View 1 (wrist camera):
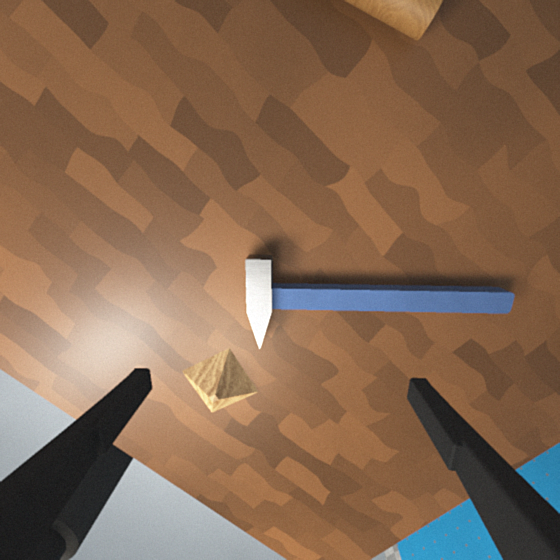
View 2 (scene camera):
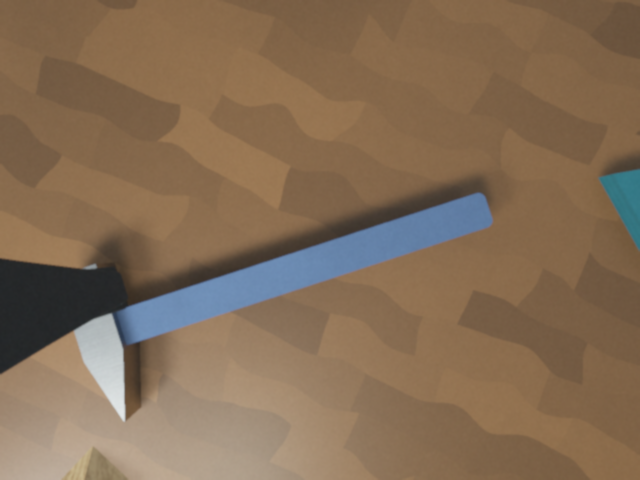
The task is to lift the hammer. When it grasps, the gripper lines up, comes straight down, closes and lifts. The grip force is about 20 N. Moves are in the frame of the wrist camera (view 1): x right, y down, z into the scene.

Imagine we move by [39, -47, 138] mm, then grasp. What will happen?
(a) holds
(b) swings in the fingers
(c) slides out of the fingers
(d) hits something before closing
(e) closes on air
d
